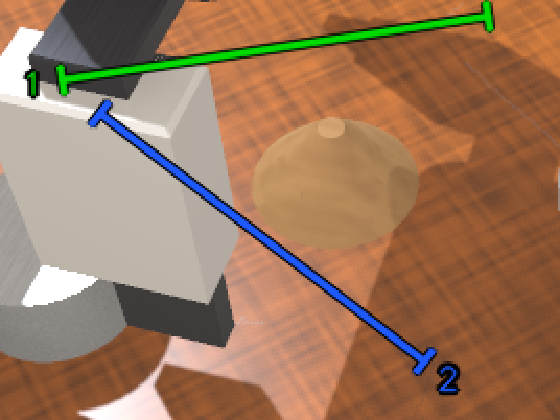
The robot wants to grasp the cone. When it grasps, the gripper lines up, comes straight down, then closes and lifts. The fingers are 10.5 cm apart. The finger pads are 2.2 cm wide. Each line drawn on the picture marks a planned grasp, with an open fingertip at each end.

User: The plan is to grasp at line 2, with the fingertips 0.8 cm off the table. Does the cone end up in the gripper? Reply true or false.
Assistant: false
